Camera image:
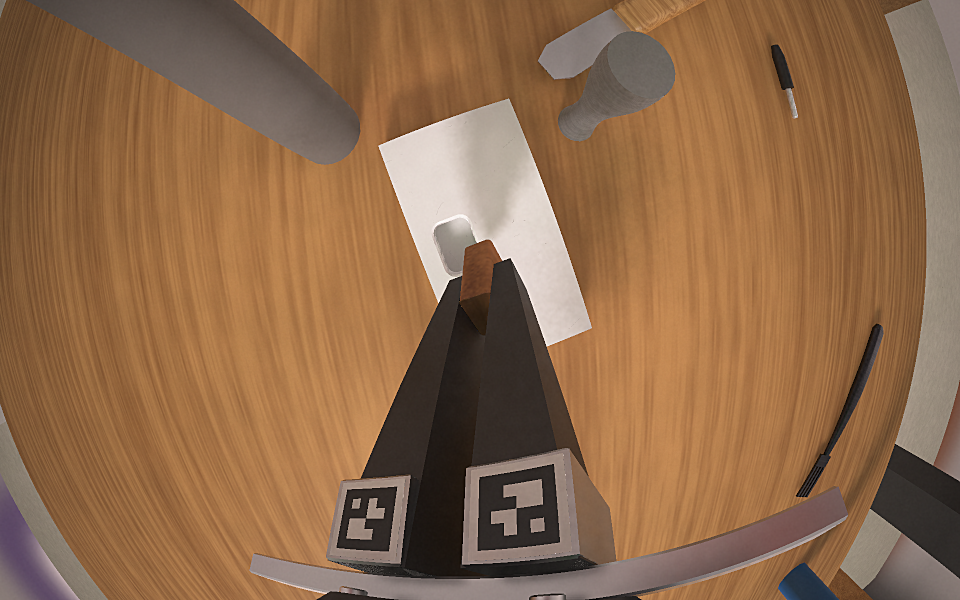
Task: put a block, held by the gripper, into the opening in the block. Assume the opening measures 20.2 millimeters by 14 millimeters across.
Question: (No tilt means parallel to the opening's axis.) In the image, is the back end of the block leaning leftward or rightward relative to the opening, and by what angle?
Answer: Leftward, 3.9°

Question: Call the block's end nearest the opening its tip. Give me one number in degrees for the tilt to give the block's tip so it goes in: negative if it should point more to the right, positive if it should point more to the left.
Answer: +3.9°

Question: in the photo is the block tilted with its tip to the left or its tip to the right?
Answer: right

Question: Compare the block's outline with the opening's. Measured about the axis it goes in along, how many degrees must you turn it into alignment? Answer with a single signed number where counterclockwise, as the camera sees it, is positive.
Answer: -5.3 degrees

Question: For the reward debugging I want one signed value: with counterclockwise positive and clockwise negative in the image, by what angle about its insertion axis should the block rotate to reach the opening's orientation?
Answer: -5.3°

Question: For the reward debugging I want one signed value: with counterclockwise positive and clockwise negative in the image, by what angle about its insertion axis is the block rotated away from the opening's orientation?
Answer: 5.3°

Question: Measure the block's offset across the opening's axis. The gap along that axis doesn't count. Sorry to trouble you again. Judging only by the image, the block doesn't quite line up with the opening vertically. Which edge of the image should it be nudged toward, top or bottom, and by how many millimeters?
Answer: Top, 5 mm

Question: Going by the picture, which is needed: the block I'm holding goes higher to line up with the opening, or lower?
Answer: higher

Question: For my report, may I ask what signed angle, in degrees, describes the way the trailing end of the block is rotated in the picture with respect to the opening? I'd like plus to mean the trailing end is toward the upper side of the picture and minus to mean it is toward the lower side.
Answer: -31.9°

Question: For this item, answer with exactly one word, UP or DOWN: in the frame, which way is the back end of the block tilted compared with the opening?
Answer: DOWN

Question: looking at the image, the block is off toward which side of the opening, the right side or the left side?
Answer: the right side

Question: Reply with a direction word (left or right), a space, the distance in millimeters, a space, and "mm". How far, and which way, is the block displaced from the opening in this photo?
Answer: right 10 mm

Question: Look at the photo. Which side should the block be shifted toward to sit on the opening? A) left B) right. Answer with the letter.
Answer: A
